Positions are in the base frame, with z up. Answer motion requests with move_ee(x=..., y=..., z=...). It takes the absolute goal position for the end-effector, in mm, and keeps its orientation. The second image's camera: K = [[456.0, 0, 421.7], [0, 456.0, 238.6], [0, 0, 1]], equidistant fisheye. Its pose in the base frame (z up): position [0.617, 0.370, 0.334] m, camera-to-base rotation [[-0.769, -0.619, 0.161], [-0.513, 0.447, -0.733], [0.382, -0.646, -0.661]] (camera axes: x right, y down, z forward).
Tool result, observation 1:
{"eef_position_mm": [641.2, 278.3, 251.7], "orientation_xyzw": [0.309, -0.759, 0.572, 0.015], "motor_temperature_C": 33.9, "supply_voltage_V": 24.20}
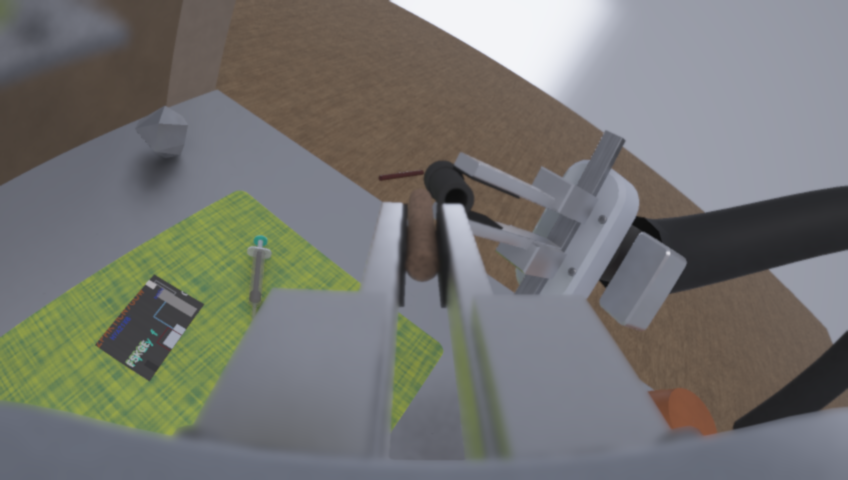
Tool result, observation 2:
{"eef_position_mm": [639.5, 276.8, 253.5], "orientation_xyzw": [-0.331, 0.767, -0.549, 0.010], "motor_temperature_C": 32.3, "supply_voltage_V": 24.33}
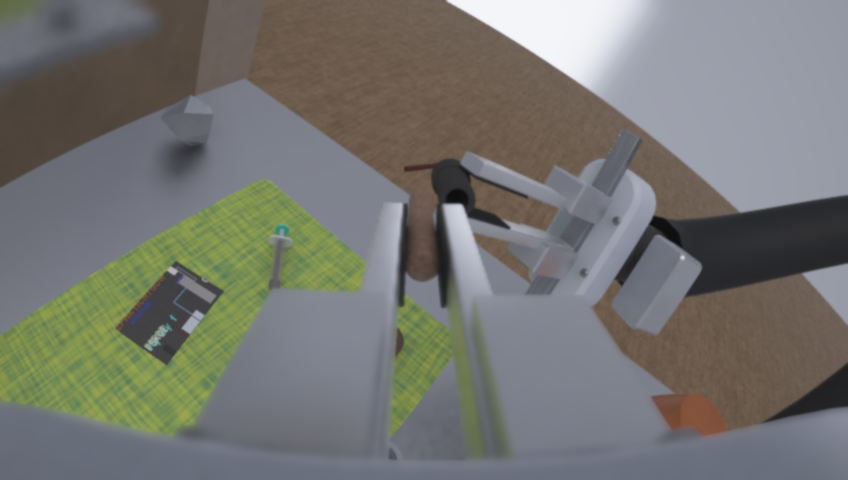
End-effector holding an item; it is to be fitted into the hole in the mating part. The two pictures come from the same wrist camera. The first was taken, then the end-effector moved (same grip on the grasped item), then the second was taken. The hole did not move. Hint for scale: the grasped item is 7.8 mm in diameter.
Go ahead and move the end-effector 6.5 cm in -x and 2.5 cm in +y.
move_ee(x=574.5, y=301.8, z=253.5)
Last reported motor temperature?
32.3 C
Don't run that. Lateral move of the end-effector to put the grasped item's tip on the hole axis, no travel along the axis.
move_ee(x=628.6, y=270.1, z=257.3)
